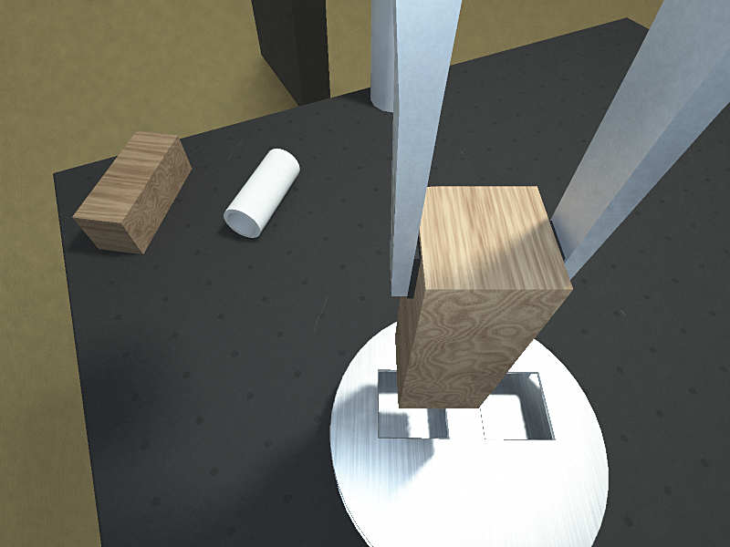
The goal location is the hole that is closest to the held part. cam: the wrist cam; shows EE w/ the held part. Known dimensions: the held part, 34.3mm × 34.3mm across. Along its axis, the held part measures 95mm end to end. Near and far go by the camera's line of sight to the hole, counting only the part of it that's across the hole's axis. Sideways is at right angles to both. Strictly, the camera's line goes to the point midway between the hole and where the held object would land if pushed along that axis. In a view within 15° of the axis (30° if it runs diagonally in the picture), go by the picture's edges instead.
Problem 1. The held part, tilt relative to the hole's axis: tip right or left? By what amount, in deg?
1° right

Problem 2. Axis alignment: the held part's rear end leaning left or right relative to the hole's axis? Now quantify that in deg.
1° left

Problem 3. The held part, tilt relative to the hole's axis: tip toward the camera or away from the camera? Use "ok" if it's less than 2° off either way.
ok

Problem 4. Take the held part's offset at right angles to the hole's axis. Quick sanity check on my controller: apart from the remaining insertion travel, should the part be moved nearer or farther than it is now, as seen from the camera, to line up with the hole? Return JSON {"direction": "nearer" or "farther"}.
{"direction": "nearer"}

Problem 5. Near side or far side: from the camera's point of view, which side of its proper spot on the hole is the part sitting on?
Far side

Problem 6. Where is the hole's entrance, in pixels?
[411, 402]

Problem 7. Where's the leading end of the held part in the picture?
[434, 370]

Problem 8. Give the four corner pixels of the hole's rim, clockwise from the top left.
[378, 370], [441, 371], [448, 437], [379, 436]

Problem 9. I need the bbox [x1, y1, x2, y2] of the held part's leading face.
[394, 335, 478, 408]

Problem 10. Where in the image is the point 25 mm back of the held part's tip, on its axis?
[443, 347]

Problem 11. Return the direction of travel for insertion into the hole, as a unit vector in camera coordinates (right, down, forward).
[-0.02, 0.57, 0.82]

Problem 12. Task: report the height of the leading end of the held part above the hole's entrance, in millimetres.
38.5

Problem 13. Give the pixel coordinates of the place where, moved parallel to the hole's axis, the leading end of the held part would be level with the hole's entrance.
[422, 397]

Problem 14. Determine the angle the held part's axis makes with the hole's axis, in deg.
1
